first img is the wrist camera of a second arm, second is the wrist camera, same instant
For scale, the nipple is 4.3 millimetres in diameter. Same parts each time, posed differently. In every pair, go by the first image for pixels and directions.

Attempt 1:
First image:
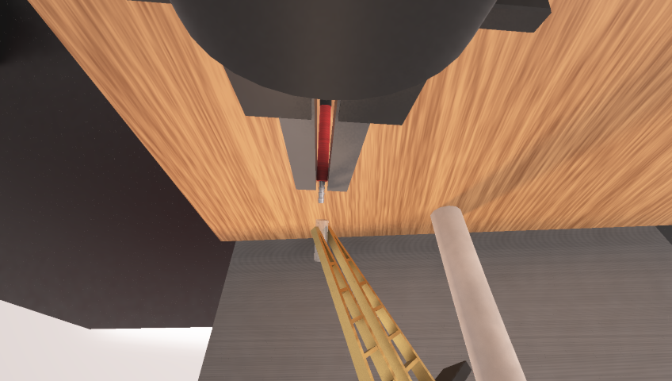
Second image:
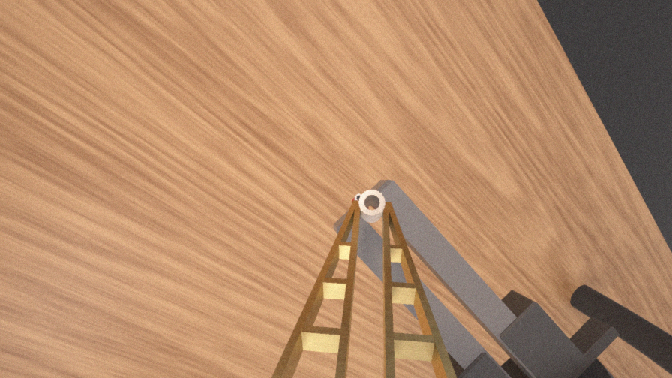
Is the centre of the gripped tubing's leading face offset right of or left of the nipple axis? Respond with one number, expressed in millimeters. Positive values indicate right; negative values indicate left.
1

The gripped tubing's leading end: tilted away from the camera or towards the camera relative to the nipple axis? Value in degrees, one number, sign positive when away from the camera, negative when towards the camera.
0
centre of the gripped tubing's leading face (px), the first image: [322, 219]
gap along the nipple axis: 10 mm

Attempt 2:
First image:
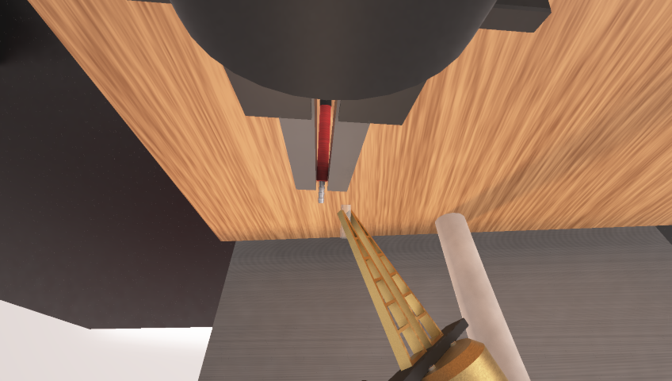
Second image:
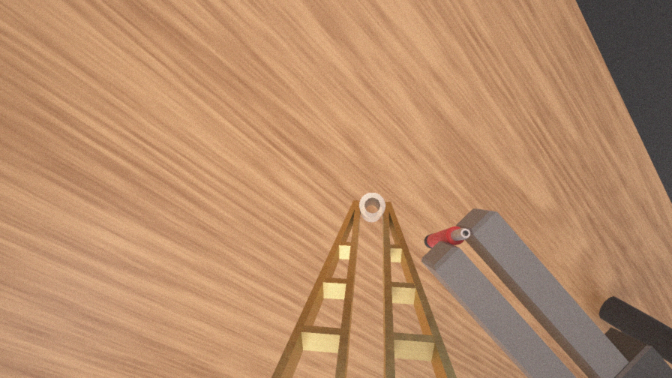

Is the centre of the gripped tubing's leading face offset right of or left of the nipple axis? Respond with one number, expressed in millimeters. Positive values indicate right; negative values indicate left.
18

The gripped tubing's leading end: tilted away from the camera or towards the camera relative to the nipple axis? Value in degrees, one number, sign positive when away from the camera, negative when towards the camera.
2
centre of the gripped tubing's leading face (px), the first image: [345, 204]
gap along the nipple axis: 1 mm

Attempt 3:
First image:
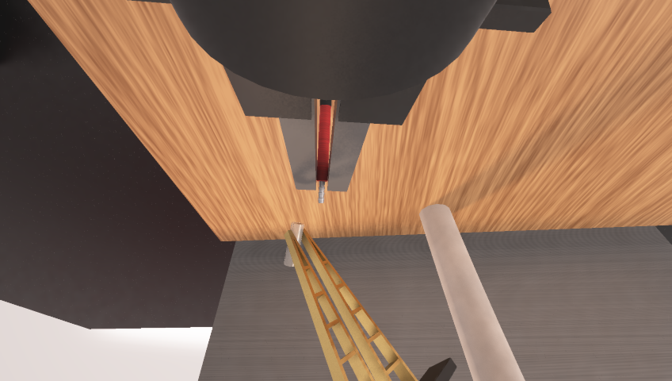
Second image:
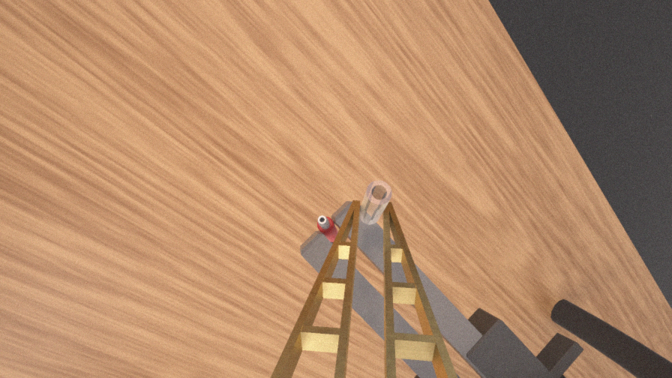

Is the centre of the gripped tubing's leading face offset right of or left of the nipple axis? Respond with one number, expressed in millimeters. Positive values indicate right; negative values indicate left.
-14

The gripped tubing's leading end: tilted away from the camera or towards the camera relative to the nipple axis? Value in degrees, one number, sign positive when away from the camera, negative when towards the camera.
-1
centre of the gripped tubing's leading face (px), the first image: [297, 223]
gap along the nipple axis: 12 mm

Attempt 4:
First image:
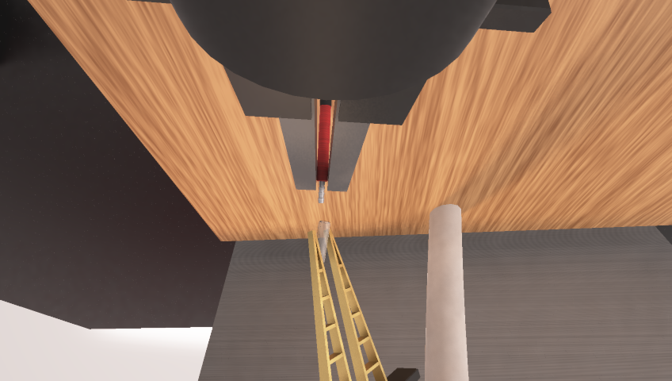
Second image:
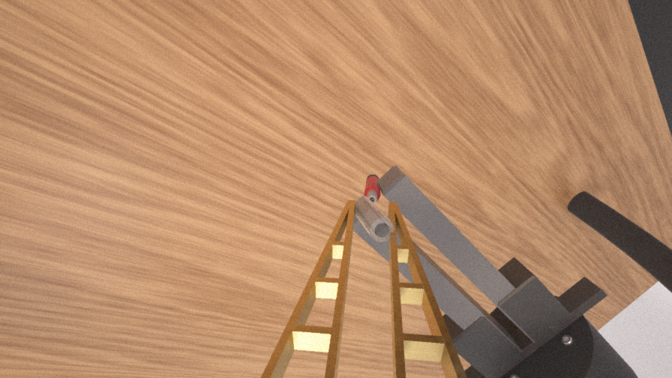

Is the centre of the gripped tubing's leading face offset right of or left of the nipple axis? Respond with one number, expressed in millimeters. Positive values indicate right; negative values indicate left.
3

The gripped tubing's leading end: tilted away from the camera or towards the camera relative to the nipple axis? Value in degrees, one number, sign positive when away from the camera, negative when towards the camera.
17
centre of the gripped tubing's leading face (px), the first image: [324, 222]
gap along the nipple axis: 12 mm

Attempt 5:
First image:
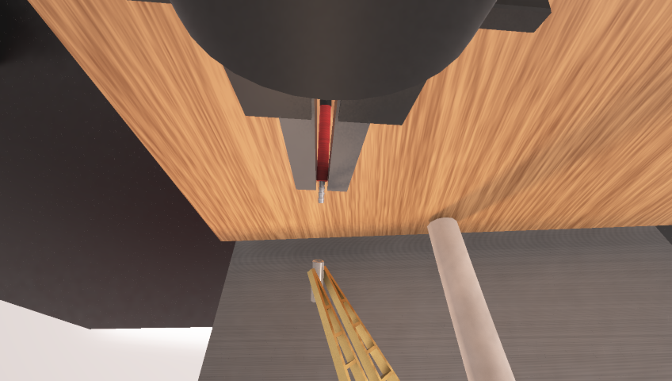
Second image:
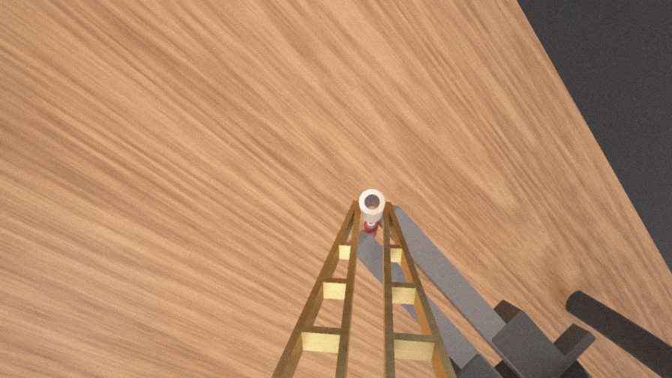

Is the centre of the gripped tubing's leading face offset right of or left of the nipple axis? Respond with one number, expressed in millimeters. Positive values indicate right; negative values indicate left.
0

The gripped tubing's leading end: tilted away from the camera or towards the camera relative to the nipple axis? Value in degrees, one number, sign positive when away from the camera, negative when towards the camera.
0
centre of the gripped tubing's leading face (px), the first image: [318, 260]
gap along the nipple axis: 38 mm
